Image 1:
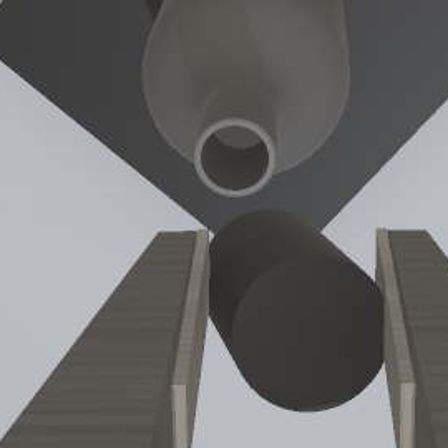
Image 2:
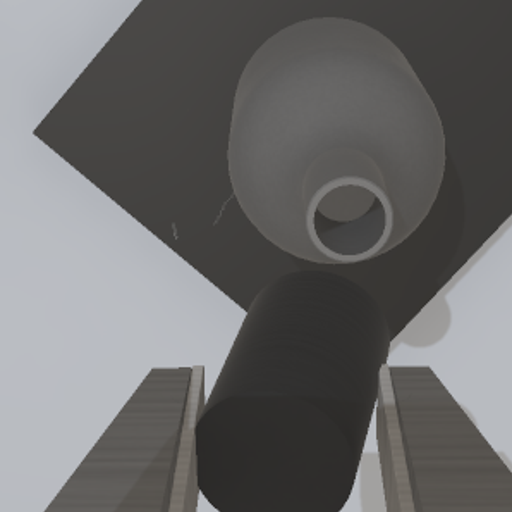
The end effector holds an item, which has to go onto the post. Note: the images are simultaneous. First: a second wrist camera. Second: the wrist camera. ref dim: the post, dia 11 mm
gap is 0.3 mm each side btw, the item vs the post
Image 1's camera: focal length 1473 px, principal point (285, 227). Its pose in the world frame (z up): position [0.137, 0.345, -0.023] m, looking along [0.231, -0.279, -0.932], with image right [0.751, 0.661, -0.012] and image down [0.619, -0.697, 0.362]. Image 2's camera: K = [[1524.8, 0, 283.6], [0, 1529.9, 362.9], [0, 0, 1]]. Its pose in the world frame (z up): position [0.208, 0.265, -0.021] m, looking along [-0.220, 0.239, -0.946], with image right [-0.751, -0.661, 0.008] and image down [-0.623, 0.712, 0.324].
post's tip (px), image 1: (234, 158)
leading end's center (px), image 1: (266, 277)
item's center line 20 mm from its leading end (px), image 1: (304, 324)
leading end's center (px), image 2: (317, 335)
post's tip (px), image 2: (349, 220)
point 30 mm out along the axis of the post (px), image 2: (363, 287)
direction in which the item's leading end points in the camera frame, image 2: [0.19, -0.48, 0.86]
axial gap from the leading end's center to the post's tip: 42.7 mm
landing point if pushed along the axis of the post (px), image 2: (307, 230)
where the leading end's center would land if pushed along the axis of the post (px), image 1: (274, 149)

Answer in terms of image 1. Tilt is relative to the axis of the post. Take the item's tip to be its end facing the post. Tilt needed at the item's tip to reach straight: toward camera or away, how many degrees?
Toward, 12°

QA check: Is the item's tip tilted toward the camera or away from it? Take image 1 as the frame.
The tip is tilted 12° away from the camera.

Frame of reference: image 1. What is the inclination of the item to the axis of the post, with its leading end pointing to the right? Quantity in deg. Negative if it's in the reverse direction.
-10

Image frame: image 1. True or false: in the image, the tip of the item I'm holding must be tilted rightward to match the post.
True

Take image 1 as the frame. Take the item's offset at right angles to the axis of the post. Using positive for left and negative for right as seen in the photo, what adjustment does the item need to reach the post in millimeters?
+5.1 mm

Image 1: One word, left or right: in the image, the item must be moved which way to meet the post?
left

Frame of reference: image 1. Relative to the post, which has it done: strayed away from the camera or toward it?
toward

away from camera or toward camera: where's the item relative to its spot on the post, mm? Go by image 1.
toward camera, 1.8 mm
